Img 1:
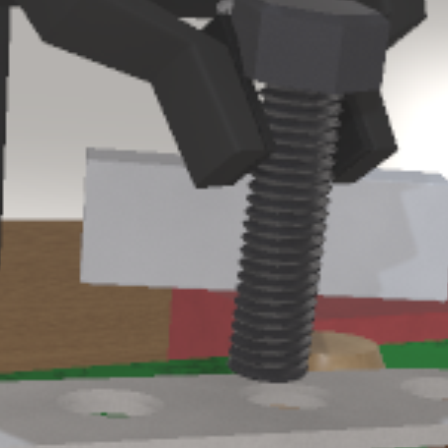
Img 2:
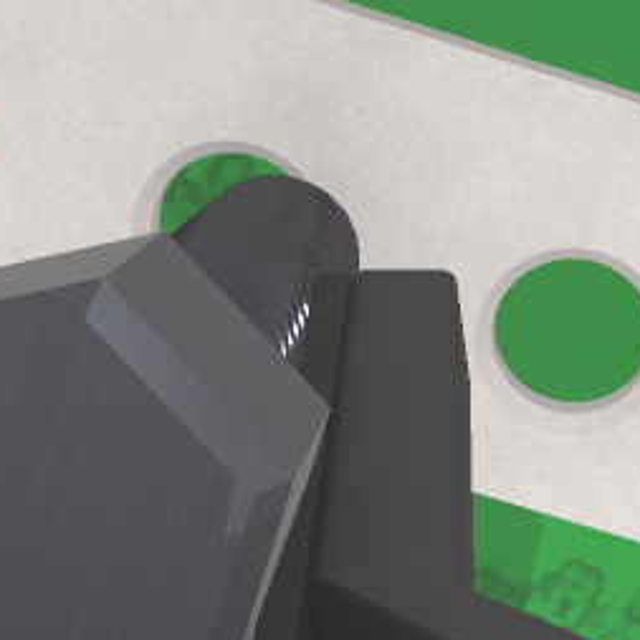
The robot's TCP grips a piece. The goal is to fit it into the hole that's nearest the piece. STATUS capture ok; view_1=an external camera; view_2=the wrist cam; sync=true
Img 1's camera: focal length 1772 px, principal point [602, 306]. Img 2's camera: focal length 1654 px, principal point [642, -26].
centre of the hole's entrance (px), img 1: [288, 395]
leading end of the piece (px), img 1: [267, 369]
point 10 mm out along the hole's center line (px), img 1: [291, 346]
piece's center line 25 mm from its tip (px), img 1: [282, 247]
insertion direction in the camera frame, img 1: [-0.11, 0.98, 0.19]
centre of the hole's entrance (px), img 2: [229, 237]
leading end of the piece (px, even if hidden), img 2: [276, 255]
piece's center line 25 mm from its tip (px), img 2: [217, 320]
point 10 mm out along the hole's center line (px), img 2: [202, 270]
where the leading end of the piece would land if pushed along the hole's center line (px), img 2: [289, 235]
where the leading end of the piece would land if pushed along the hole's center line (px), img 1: [265, 399]
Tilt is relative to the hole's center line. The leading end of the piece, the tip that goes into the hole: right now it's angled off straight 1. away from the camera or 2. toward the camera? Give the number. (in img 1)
1
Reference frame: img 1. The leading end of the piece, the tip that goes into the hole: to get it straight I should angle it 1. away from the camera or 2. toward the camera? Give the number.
2
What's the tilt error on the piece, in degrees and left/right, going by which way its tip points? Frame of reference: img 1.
3° left
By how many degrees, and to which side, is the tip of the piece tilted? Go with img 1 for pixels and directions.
3° to the left
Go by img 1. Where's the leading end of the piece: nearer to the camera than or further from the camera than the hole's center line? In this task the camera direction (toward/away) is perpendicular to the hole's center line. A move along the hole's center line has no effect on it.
nearer
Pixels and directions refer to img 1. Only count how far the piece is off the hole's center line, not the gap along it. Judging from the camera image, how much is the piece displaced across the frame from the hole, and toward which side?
4.4 mm toward the left
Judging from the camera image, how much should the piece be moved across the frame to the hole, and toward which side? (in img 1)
4.4 mm toward the right
